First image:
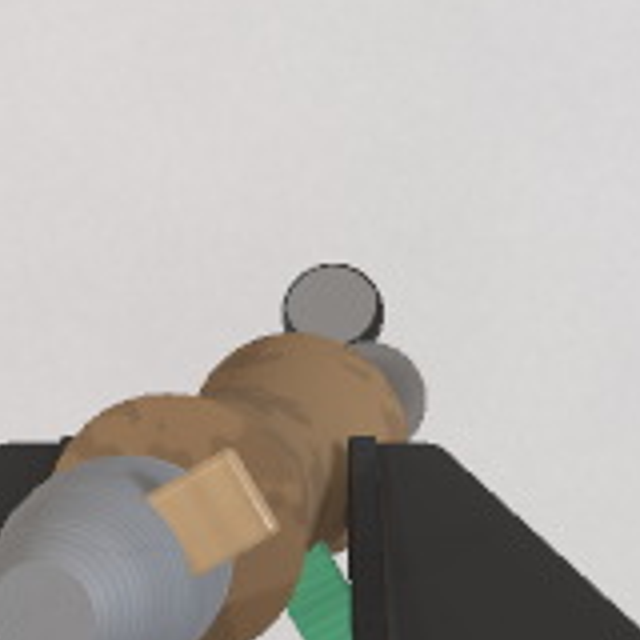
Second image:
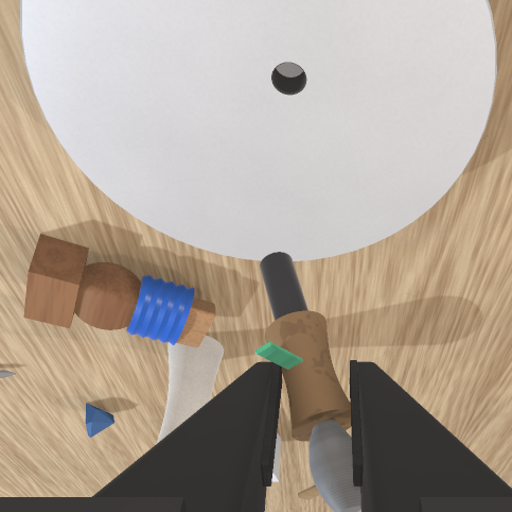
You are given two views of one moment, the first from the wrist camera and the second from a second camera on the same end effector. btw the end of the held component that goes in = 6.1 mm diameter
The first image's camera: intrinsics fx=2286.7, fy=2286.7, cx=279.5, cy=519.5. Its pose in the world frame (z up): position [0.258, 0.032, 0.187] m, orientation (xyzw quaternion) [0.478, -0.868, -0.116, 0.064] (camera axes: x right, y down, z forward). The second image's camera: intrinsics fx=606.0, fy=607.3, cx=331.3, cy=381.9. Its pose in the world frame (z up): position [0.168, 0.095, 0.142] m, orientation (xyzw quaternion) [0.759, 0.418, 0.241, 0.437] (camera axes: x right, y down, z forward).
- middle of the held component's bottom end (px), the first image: (371, 397)
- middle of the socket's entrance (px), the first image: (332, 314)
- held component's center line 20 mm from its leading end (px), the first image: (266, 467)
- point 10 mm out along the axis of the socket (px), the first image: (336, 339)
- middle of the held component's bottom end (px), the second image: (275, 262)
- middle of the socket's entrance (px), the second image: (289, 78)
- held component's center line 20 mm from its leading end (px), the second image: (303, 355)
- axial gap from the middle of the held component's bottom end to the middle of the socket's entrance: 47.7 mm
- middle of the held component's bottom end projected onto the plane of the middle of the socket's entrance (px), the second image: (285, 96)
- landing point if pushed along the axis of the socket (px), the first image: (346, 259)
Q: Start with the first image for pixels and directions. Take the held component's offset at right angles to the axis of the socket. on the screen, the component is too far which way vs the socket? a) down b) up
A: b
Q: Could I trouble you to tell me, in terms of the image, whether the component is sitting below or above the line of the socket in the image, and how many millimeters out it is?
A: Above, 4.0 mm
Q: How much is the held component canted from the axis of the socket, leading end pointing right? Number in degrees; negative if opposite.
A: +16
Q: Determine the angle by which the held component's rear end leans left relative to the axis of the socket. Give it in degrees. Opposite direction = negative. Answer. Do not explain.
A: +16
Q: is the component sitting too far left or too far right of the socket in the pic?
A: too far right
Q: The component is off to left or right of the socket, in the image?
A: Right
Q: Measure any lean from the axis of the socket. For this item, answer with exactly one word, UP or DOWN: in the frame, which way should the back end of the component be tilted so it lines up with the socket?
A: DOWN
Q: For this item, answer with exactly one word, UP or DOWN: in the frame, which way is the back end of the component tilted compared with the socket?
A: UP
